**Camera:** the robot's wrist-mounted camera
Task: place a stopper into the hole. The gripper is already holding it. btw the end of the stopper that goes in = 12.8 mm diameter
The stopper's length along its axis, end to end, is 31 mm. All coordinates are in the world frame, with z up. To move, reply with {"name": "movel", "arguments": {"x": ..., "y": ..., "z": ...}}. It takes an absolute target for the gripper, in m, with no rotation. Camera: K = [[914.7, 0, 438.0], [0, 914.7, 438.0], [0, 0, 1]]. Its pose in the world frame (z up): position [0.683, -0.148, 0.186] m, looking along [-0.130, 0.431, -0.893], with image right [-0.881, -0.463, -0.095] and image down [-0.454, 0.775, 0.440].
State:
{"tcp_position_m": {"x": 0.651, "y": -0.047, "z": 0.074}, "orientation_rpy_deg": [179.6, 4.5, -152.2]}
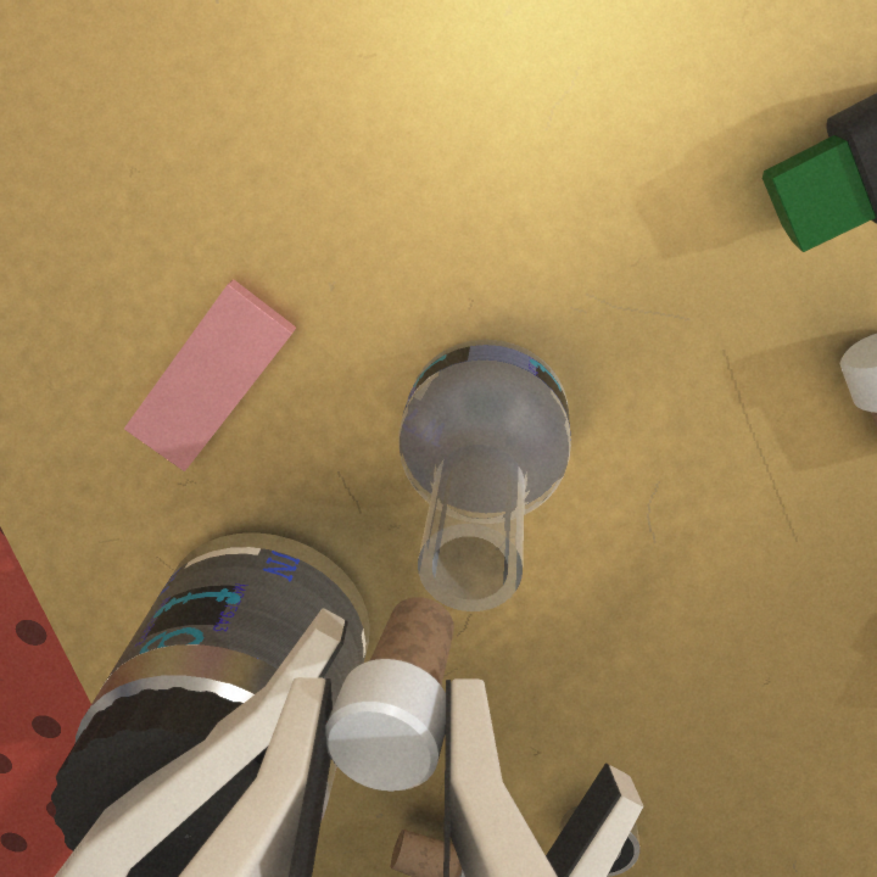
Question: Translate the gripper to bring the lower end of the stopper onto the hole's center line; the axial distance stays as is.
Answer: {"name": "movel", "arguments": {"x": 0.648, "y": -0.059, "z": 0.074}}
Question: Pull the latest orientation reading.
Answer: [179.6, 4.5, -152.2]
